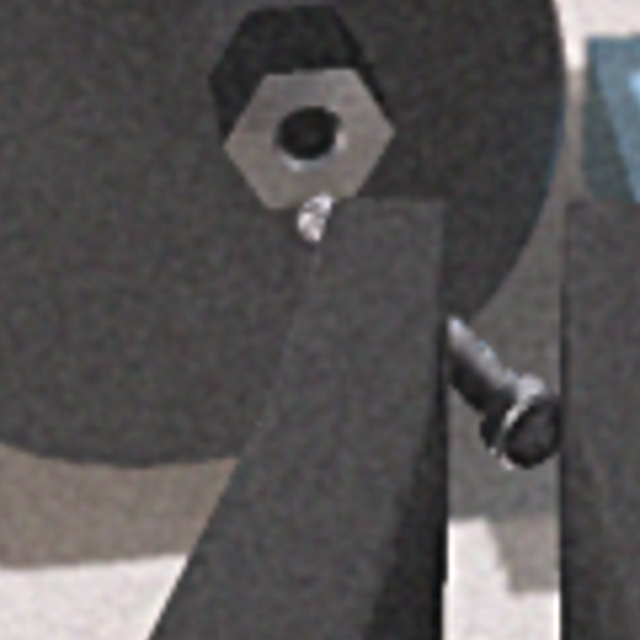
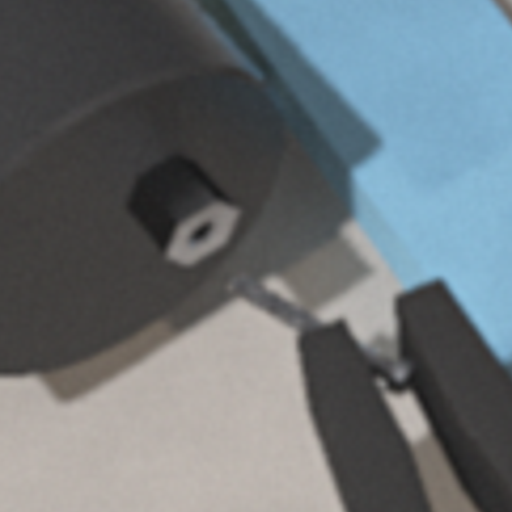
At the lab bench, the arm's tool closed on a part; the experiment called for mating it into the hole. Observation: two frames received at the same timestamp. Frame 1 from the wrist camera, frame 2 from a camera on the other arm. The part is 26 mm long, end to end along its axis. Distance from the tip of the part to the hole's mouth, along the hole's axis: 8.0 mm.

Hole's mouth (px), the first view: (309, 138)
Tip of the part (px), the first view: (317, 215)
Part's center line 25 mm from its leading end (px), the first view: (528, 427)
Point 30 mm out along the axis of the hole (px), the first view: (387, 412)
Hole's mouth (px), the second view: (203, 233)
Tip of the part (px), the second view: (236, 283)
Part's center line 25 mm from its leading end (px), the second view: (402, 379)
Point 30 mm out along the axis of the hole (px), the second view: (345, 400)
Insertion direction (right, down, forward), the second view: [-0.62, -0.70, 0.35]
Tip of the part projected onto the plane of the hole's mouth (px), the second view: (199, 239)
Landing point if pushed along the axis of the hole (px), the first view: (300, 151)

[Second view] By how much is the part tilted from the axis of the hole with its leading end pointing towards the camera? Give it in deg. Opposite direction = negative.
5

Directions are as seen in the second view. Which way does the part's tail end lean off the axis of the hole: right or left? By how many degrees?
Right, 18 degrees

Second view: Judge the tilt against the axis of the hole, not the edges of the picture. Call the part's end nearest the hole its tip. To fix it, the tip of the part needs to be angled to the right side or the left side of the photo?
It needs to be angled to the right side.

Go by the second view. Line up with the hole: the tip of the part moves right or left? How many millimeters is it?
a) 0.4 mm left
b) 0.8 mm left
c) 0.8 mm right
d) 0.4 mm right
c
